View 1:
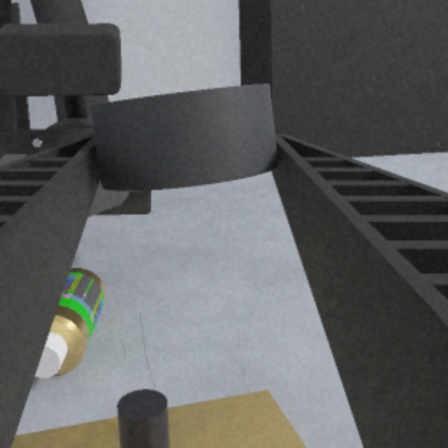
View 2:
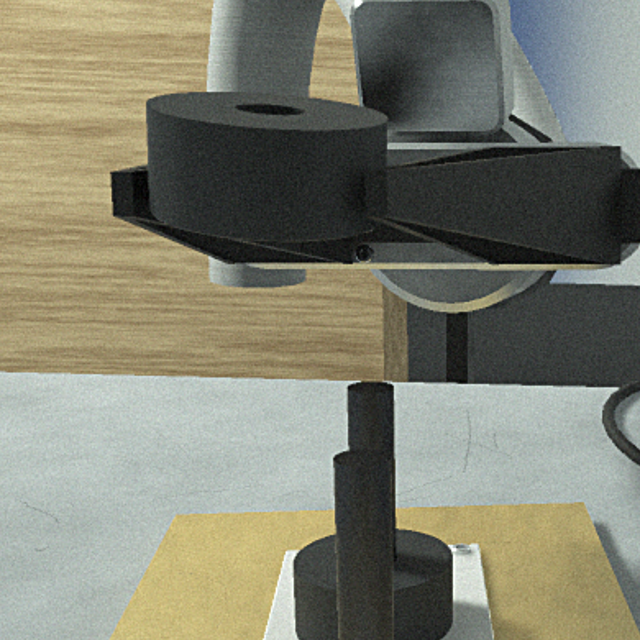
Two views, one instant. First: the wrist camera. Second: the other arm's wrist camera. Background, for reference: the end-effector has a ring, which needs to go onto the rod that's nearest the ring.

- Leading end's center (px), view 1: [189, 175]
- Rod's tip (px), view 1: [142, 403]
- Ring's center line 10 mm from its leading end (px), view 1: [184, 129]
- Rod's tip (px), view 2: [362, 457]
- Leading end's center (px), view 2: [270, 213]
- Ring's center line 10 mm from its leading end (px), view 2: [270, 154]
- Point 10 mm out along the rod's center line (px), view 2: [361, 406]
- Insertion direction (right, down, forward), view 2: [-0.03, 0.97, 0.25]
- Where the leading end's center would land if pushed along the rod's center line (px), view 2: [281, 472]
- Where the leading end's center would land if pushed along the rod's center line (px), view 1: [197, 374]
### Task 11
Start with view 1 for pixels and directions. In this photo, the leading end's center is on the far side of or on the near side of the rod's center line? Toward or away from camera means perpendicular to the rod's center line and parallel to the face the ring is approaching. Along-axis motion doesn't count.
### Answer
Far side
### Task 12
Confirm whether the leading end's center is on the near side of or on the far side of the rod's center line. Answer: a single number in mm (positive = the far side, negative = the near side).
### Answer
10
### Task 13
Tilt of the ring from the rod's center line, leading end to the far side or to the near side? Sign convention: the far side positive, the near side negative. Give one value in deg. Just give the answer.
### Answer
-6
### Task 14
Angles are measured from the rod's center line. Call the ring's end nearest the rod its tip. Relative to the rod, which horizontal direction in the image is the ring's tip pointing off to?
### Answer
Right
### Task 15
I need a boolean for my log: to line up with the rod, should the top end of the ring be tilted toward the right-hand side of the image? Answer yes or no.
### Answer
yes
